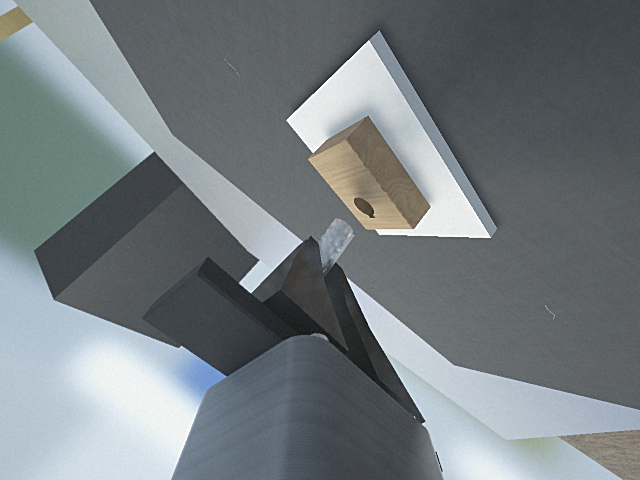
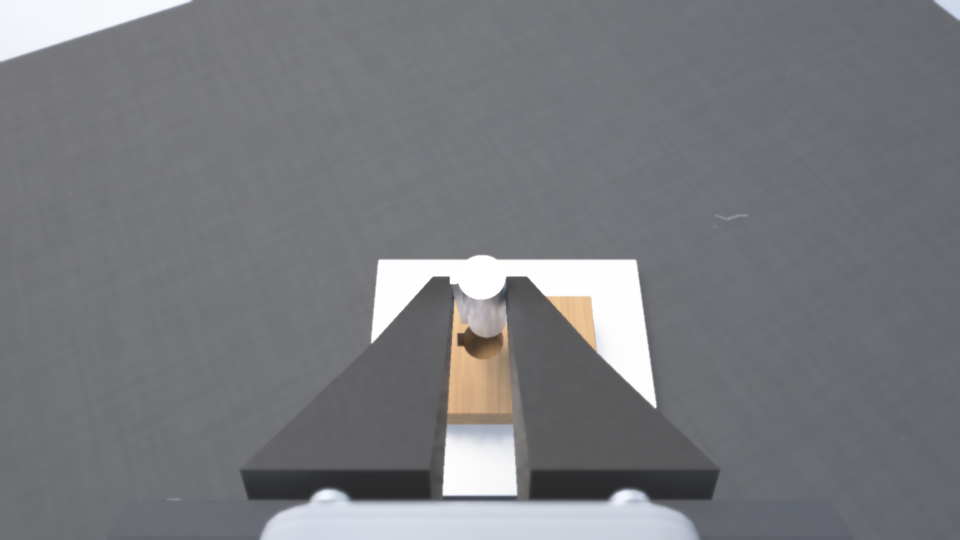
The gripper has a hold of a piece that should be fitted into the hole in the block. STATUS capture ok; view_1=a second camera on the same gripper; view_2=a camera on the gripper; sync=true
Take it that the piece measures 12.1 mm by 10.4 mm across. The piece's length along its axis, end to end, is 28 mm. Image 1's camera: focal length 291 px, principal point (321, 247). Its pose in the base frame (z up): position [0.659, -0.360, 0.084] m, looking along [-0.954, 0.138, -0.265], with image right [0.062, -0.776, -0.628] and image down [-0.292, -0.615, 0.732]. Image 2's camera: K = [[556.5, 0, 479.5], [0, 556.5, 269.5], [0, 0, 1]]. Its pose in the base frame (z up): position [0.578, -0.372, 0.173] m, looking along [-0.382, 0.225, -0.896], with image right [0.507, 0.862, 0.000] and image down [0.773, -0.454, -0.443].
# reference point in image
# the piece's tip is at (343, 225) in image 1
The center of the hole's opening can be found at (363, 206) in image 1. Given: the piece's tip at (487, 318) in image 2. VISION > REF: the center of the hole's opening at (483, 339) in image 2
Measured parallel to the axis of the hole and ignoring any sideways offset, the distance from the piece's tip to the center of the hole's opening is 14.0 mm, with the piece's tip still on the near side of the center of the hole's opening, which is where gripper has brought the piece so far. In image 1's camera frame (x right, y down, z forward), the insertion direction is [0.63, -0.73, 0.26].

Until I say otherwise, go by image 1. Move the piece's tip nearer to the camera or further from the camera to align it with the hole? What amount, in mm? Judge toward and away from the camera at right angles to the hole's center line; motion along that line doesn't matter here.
Nearer, 1 mm
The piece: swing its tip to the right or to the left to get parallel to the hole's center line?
Right
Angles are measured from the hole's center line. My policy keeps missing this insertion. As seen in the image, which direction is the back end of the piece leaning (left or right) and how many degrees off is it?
Right, 3.9 degrees
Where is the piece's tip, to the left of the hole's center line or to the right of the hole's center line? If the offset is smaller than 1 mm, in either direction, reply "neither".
Left
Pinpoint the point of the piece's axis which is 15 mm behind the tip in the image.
(325, 250)
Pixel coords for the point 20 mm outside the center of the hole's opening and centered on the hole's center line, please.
(338, 236)
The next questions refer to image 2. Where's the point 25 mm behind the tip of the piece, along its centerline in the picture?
(482, 282)
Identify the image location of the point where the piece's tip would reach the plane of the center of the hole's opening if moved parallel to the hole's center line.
(486, 336)
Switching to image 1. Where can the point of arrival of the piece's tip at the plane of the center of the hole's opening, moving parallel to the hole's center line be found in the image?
(361, 205)
